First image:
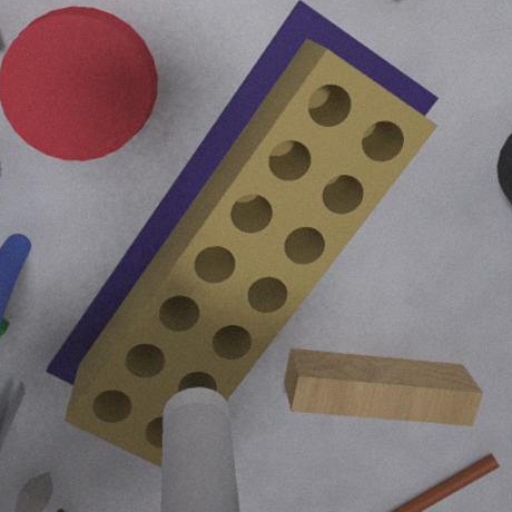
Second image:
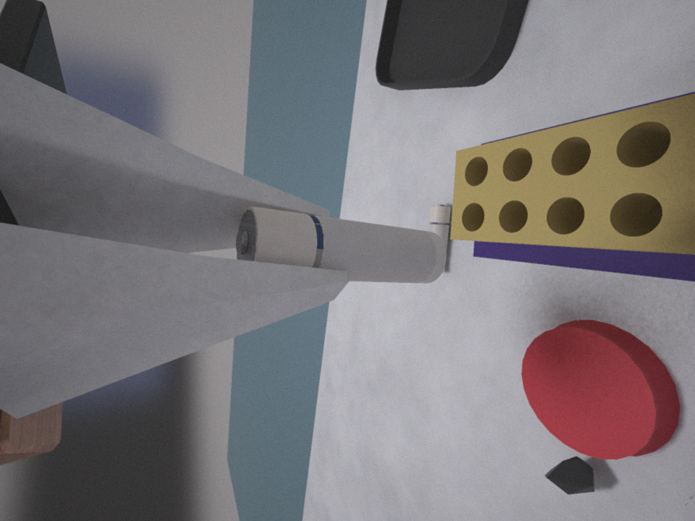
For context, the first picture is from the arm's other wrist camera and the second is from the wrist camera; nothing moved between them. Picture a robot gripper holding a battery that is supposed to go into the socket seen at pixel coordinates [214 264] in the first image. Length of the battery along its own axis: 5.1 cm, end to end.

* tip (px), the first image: (196, 411)
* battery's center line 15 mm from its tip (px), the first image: (198, 479)
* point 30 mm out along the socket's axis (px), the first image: (219, 311)
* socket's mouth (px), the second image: (634, 214)
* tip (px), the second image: (427, 257)
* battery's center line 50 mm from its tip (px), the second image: (245, 242)
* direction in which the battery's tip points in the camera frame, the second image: [0.85, 0.06, 0.53]
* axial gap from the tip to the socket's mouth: 90 mm
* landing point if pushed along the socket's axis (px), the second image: (603, 257)
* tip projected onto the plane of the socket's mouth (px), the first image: (191, 225)
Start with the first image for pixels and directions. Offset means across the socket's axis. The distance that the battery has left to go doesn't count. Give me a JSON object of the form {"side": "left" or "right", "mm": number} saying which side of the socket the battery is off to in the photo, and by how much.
{"side": "left", "mm": 8}
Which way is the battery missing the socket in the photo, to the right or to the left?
It's missing it to the left.
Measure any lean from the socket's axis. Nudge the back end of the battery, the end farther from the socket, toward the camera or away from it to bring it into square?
Toward the camera
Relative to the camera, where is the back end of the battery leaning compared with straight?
Away from the camera
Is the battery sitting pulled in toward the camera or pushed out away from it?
Pulled in toward the camera, 17 mm.
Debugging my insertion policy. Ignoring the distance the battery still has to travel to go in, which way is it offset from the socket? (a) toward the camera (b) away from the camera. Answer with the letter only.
a
